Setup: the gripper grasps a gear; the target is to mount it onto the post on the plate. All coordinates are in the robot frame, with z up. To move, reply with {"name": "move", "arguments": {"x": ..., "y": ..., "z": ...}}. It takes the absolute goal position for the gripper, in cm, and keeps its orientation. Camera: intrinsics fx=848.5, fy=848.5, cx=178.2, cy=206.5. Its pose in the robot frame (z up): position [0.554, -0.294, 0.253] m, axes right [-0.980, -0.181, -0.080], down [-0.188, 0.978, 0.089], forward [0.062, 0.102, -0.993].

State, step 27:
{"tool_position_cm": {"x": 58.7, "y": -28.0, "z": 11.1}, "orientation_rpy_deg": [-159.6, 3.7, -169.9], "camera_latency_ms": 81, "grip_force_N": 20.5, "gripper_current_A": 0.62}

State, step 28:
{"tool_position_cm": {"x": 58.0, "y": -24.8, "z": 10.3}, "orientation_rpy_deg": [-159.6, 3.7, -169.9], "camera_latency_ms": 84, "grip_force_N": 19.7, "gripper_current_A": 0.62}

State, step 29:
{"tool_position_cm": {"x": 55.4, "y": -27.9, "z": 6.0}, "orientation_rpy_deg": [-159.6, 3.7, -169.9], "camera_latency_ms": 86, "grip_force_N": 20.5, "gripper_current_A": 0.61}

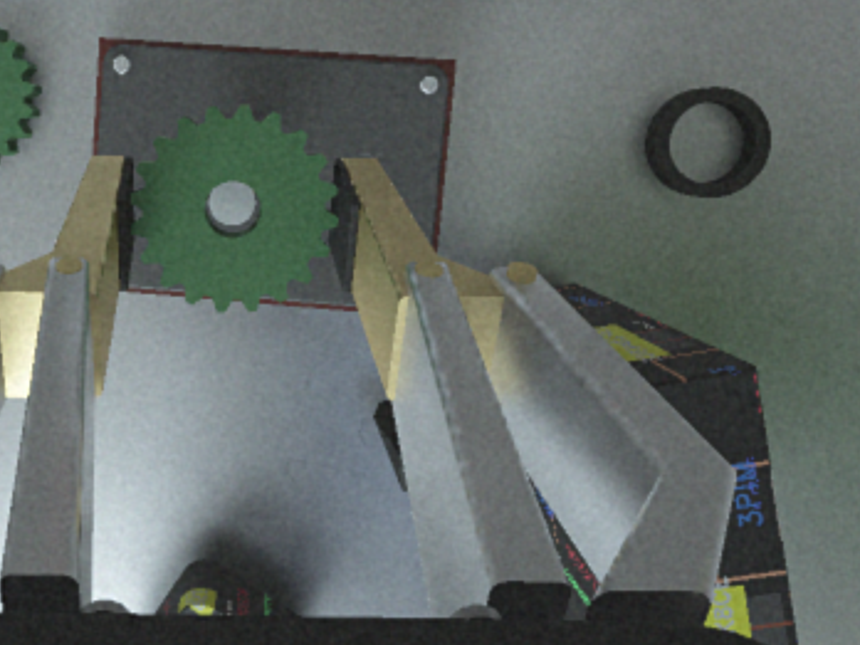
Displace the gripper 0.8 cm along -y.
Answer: {"name": "move", "arguments": {"x": 55.4, "y": -28.7, "z": 6.0}}
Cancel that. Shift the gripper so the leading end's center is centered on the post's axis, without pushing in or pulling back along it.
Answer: {"name": "move", "arguments": {"x": 55.4, "y": -27.9, "z": 6.0}}
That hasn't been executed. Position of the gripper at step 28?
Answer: {"x": 58.0, "y": -24.8, "z": 10.3}
